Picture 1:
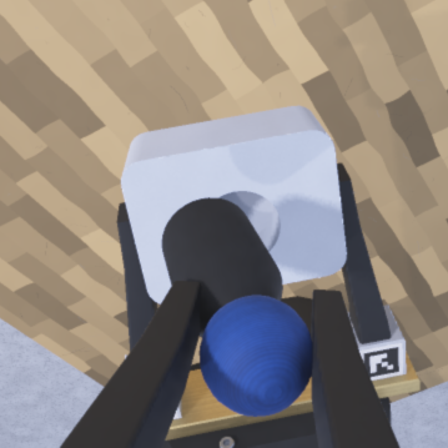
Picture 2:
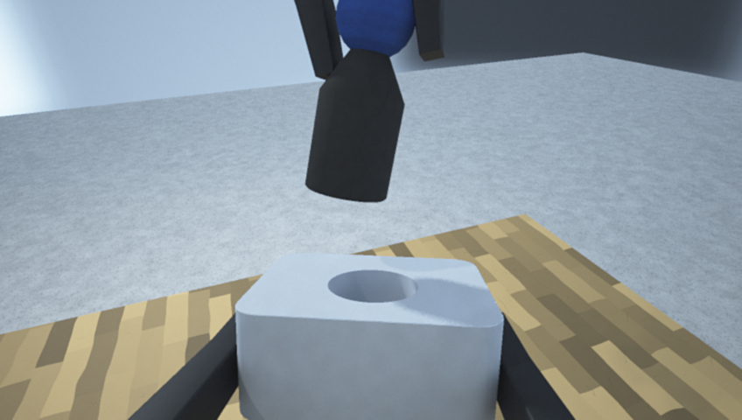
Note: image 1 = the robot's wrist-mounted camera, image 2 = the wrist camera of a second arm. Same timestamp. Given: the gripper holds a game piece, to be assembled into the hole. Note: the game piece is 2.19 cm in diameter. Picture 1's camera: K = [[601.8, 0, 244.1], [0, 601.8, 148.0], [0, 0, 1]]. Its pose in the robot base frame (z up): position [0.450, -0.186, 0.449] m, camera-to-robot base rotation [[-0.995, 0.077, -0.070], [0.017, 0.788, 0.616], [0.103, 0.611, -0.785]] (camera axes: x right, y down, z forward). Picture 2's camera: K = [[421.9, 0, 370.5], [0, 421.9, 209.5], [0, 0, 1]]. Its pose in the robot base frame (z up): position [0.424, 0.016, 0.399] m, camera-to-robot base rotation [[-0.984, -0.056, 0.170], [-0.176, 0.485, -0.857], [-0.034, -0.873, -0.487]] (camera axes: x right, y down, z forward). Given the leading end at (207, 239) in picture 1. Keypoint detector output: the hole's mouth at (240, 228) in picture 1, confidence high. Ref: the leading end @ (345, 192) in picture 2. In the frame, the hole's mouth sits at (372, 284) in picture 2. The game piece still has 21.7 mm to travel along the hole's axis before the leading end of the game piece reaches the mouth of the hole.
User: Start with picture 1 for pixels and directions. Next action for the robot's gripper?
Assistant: Swing the game piece's tail end 9° to the left, pivoting on its leading end. Shift the game piece 8.8 mm to the right and 9.5 mm away from the viewer. Then guide it straight in.
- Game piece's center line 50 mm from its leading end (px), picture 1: (266, 377)
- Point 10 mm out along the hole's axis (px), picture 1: (243, 245)
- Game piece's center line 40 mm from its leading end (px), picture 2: (373, 34)
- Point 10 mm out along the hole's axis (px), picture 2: (373, 246)
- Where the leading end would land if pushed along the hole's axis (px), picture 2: (344, 270)
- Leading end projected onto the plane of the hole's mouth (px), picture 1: (204, 201)
